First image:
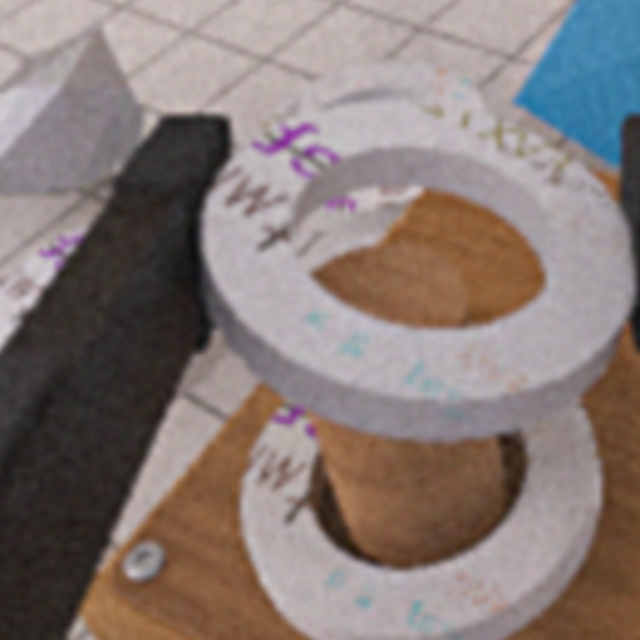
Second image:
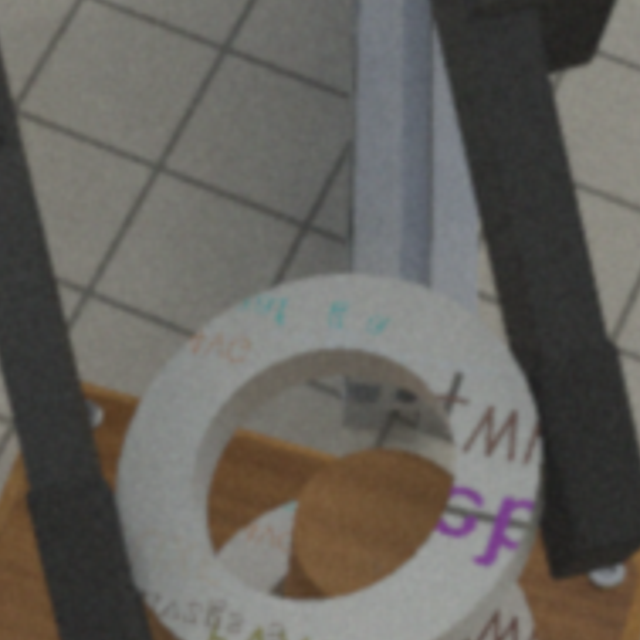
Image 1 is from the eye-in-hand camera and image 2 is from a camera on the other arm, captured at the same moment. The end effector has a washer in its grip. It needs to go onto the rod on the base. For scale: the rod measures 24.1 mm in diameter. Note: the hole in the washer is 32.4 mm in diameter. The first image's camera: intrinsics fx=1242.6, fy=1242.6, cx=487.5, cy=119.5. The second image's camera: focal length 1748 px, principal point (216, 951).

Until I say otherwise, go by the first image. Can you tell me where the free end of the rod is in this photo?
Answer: (372, 309)
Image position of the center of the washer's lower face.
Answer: (418, 271)
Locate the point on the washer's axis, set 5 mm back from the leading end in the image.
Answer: (423, 241)
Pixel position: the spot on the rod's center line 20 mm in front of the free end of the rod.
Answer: (339, 193)
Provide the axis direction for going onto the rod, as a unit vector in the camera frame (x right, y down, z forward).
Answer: [0.14, 0.78, 0.61]
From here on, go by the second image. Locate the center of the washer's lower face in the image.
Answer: (332, 497)
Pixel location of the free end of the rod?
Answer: (386, 530)
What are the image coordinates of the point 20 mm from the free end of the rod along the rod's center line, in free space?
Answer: (405, 443)
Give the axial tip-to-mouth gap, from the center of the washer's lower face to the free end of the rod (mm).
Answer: 8 mm
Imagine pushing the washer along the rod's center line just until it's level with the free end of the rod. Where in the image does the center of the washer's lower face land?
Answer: (327, 528)
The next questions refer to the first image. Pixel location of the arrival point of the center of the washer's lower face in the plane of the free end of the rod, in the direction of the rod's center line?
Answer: (428, 313)
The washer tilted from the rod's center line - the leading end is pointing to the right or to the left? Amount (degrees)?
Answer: Left, 17 degrees
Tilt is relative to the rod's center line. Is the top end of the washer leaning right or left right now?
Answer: Right
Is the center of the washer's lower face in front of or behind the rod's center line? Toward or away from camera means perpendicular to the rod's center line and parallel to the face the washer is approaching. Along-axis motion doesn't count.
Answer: In front
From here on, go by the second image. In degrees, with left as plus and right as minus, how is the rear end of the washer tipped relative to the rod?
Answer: +15°
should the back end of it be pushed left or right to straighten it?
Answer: right
